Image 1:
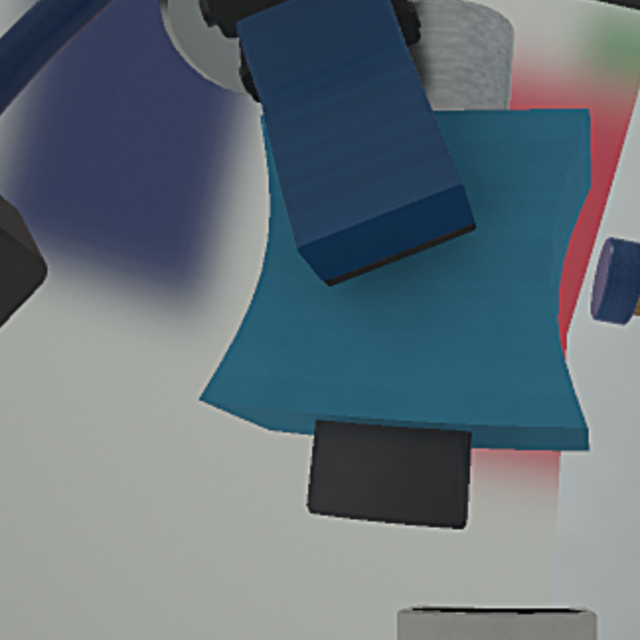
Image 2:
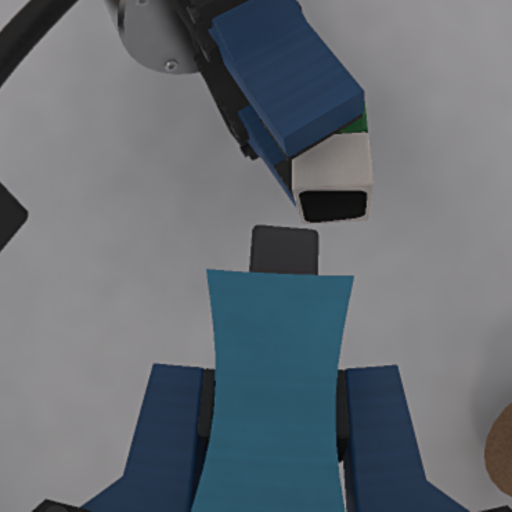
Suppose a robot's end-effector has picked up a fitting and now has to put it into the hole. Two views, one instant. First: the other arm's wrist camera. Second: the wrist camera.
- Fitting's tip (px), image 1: (394, 523)
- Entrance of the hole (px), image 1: (499, 610)
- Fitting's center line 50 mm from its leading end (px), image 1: (426, 192)
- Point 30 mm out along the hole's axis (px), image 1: (500, 415)
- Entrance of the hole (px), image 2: (334, 206)
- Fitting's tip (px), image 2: (286, 238)
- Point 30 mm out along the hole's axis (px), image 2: (340, 324)
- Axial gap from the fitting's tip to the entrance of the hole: 12 mm
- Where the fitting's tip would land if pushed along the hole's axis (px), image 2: (286, 188)
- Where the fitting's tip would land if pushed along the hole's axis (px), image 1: (391, 609)
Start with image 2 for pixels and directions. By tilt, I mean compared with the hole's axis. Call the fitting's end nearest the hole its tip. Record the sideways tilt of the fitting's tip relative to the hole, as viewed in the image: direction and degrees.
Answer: Right, 3°
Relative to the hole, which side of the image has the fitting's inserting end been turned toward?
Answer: Right
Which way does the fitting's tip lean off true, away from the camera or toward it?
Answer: Toward
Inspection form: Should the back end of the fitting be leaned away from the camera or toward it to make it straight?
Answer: The back end should be leaned 2° toward the camera.
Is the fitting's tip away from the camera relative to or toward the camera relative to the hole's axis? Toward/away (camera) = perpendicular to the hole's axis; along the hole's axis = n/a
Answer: Toward
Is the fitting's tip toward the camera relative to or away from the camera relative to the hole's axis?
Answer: Toward
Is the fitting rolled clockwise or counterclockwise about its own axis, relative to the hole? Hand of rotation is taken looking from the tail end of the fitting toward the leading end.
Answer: Clockwise
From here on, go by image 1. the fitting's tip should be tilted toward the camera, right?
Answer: yes
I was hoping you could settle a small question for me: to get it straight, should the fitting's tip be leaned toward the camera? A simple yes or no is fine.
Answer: Yes
